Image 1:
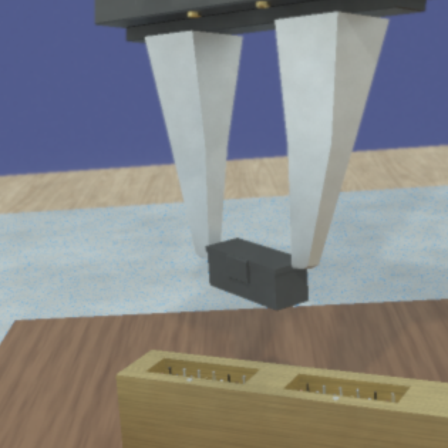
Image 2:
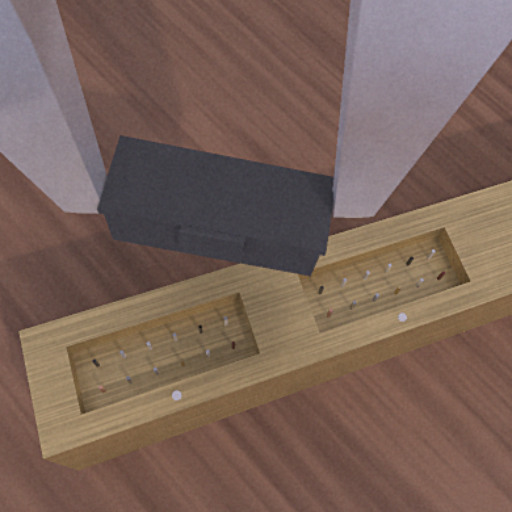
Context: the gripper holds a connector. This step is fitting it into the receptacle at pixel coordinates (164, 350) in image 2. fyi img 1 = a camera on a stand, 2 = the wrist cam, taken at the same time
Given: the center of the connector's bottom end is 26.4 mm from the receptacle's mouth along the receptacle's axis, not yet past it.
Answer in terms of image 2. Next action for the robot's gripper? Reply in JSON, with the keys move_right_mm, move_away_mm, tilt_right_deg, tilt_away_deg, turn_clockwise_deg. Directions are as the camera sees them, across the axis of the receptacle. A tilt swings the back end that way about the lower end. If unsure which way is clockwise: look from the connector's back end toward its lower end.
{"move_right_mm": -15.9, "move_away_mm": -15.9, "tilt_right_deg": -1, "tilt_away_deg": 2, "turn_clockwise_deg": -29}
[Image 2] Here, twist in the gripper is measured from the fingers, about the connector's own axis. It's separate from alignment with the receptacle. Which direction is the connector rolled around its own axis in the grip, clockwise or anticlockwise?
clockwise
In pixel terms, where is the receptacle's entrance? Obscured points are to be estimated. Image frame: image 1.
(202, 370)
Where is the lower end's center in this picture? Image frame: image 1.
(257, 293)
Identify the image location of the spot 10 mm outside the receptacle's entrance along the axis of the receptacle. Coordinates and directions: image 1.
(200, 344)
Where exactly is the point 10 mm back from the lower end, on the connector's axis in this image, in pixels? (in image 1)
(256, 266)
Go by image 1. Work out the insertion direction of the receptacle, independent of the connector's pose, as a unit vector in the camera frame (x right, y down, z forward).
[0.09, 0.98, 0.19]
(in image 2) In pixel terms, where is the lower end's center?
(220, 225)
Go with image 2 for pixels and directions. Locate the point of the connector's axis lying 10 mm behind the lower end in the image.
(220, 204)
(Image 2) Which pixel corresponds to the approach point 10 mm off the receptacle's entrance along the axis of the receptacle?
(159, 339)
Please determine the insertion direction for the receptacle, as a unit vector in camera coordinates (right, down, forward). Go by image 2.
[-0.10, 0.44, 0.89]
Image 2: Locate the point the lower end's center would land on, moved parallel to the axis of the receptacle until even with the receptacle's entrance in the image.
(222, 269)
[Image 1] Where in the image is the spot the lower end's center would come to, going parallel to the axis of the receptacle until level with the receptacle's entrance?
(262, 362)
